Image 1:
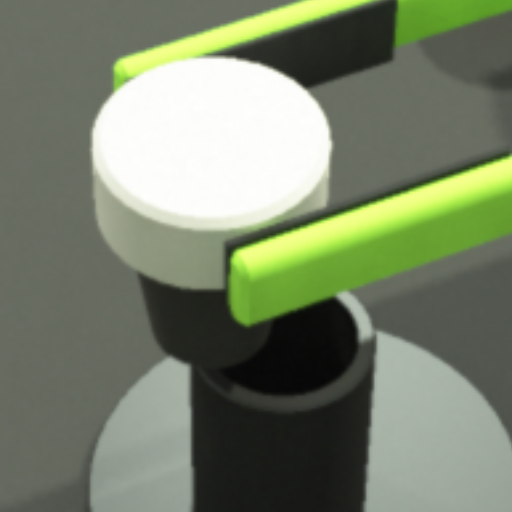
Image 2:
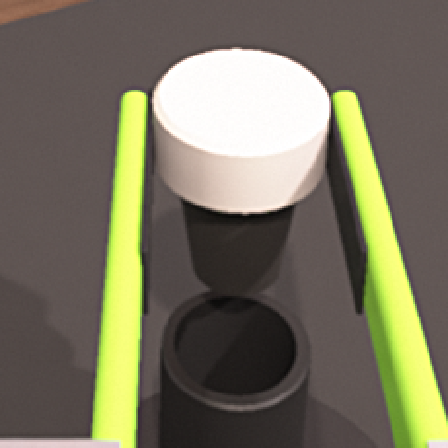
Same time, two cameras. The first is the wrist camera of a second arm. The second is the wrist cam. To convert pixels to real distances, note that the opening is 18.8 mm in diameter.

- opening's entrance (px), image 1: (282, 336)
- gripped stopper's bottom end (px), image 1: (210, 321)
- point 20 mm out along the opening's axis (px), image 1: (285, 224)
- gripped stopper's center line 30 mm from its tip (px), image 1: (210, 144)
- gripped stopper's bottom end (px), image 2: (236, 262)
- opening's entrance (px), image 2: (235, 343)
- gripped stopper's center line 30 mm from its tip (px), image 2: (240, 102)
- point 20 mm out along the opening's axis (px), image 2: (240, 239)
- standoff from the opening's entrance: 7.0 mm
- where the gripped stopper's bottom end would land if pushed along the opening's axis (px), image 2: (234, 295)
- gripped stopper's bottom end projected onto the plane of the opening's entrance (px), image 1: (211, 359)
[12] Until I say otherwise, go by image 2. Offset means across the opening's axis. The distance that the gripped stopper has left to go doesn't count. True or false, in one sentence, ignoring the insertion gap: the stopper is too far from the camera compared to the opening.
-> True, it is too far from the camera.
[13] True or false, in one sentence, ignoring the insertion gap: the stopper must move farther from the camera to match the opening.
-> False, it must not move farther from the camera.
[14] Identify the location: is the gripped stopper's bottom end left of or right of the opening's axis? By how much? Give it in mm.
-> left, 0.5 mm
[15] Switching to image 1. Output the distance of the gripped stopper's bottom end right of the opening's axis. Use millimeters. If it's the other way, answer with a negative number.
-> -8.7
